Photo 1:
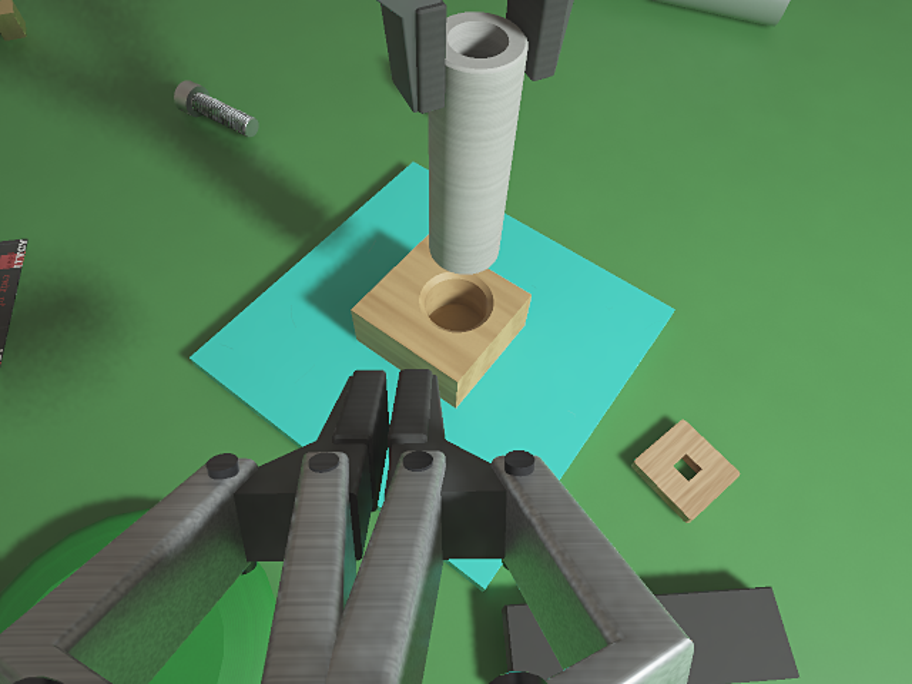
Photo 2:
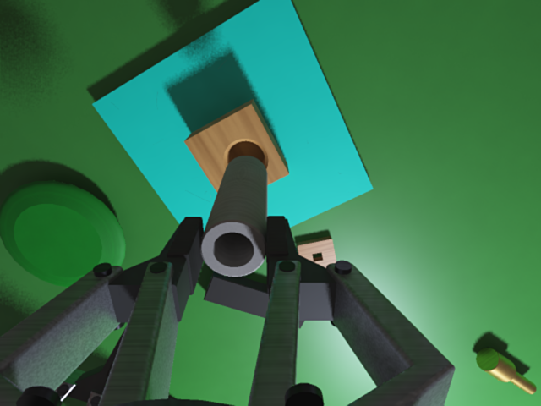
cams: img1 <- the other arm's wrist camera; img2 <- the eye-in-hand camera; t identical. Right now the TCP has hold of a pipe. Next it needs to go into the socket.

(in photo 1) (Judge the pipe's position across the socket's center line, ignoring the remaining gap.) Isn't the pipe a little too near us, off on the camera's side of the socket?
No
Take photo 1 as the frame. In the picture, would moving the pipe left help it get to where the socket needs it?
Yes
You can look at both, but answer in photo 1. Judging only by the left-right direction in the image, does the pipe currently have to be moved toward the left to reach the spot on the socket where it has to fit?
Yes
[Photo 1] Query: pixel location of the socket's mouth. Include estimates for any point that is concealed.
(456, 301)
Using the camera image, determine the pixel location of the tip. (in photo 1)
(464, 246)
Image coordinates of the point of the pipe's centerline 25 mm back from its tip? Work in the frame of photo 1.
(467, 191)
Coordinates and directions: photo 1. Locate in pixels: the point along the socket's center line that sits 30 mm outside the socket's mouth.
(459, 248)
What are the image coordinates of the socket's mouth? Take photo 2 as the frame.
(245, 160)
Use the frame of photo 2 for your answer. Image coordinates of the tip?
(246, 176)
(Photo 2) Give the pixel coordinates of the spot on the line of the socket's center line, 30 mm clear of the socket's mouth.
(242, 177)
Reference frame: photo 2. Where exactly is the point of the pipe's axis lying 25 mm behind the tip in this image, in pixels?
(242, 194)
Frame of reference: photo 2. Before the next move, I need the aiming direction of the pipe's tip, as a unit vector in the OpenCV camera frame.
[0.00, -0.42, 0.91]
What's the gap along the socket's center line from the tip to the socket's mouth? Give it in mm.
29.3 mm
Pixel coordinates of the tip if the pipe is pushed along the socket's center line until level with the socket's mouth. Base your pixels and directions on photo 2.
(249, 159)
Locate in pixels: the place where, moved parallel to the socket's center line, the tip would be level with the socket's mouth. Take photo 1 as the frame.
(460, 298)
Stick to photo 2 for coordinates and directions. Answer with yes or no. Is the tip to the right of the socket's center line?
Yes
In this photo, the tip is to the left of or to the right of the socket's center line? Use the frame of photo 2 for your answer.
Right
